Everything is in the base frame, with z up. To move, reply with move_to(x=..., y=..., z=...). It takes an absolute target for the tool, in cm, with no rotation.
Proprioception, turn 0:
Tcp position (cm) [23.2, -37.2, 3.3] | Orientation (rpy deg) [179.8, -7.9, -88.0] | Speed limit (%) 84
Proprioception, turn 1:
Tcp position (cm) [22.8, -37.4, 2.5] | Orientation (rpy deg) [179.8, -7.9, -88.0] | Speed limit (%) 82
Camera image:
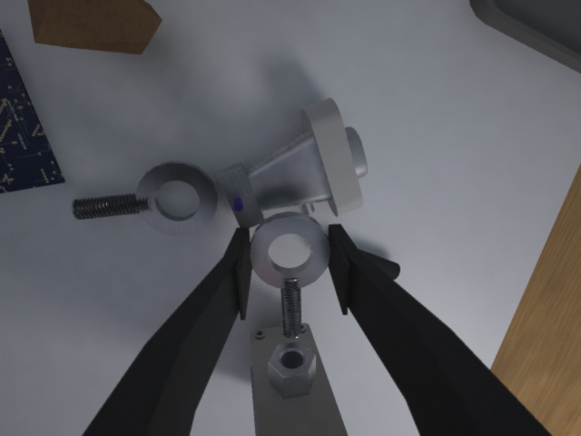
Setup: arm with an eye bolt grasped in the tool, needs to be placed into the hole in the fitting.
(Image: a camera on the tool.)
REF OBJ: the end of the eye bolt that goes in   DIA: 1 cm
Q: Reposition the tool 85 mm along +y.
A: move_to(x=22.8, y=-28.9, z=2.5)
